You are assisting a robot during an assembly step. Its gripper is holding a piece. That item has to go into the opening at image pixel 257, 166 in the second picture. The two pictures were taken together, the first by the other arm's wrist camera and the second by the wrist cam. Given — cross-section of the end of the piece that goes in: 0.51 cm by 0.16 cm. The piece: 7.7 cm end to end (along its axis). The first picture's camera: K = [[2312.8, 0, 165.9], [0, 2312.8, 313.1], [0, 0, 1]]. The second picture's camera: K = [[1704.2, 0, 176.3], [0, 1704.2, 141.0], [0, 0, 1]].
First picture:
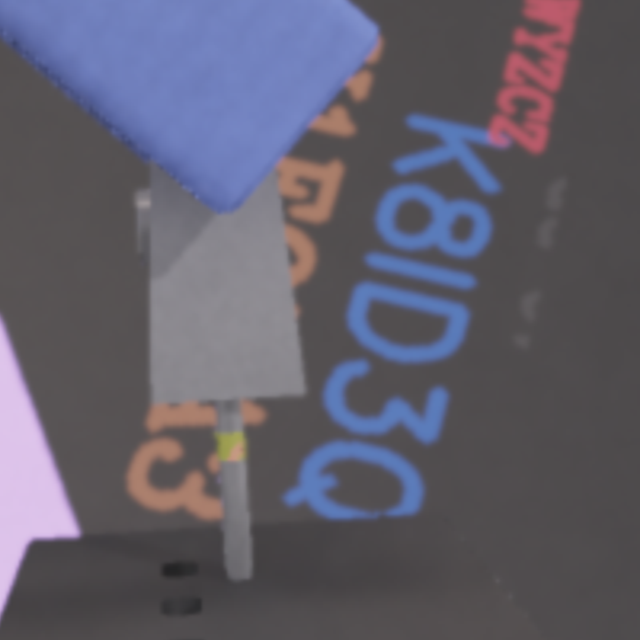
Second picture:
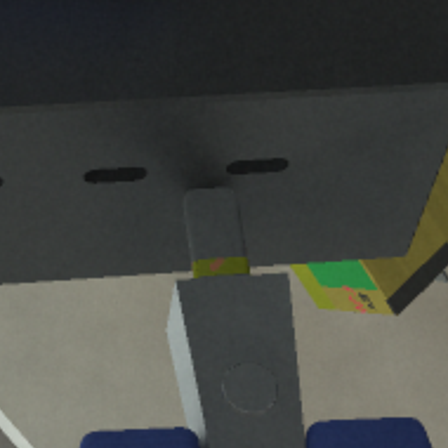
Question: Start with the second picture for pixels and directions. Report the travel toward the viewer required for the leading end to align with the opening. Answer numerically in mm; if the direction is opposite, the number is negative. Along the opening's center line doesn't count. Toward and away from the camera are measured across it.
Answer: 2.8
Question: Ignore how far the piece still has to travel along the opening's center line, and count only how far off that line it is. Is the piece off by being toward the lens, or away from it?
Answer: Away from the lens, 2.8 mm.
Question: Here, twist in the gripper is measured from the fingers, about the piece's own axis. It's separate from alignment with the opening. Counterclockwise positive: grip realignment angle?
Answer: +7°
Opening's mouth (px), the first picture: (180, 569)
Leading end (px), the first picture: (239, 574)
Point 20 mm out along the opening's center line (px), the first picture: (159, 254)
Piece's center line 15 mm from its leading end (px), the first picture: (223, 332)
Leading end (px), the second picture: (208, 192)
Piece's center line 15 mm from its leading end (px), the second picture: (232, 339)
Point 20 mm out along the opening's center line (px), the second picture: (293, 368)
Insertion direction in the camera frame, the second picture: [-0.12, -0.83, 0.54]
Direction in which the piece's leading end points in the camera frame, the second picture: [-0.12, -0.83, 0.55]
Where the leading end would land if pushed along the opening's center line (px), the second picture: (208, 190)
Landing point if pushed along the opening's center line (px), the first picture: (239, 576)
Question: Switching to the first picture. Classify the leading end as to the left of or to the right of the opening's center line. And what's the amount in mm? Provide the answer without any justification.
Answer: 3.7 mm right
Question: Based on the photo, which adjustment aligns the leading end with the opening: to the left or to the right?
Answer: Left
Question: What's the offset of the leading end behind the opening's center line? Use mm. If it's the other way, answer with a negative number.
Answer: -4.1
